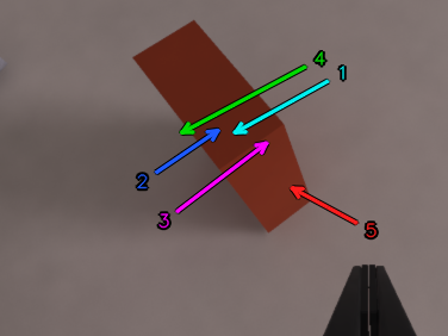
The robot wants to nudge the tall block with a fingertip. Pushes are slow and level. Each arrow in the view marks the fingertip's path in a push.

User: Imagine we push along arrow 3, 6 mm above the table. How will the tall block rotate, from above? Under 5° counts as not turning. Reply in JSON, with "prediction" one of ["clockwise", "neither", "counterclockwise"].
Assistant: {"prediction": "clockwise"}
